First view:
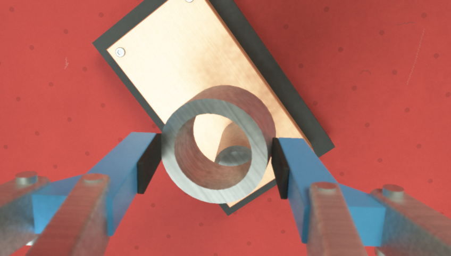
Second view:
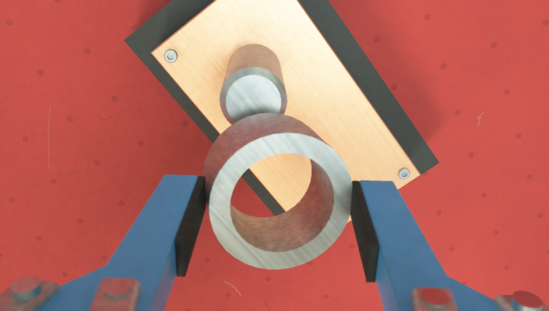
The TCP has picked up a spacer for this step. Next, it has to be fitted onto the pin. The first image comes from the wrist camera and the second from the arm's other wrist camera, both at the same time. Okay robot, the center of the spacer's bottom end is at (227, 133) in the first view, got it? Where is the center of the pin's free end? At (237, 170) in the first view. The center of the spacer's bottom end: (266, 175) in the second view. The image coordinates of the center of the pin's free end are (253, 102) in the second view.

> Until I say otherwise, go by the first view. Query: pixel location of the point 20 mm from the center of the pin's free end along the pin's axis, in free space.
(235, 189)
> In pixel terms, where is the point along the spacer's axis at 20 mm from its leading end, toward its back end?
(213, 151)
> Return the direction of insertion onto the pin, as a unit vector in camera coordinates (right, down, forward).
[0.07, -0.26, 0.96]
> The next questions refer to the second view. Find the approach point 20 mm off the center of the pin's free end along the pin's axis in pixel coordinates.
(252, 123)
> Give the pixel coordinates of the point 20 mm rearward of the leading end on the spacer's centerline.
(282, 202)
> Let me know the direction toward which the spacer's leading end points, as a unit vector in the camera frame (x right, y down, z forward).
[-0.21, -0.31, 0.93]
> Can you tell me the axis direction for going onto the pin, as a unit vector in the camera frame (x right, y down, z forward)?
[-0.03, -0.37, 0.93]
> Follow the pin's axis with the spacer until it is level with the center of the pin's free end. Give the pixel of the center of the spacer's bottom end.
(266, 161)
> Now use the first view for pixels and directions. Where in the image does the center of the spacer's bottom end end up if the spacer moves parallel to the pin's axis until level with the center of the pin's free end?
(229, 125)
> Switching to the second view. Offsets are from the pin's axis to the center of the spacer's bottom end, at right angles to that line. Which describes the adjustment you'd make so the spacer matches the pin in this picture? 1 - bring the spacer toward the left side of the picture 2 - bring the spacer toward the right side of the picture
1
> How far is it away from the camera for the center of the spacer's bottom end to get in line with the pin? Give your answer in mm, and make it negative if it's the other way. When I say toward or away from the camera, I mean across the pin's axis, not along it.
-19
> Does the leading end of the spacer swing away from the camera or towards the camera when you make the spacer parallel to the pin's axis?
towards
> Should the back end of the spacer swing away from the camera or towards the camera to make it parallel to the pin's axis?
away
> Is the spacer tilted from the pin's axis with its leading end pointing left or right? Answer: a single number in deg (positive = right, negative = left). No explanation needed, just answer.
-10
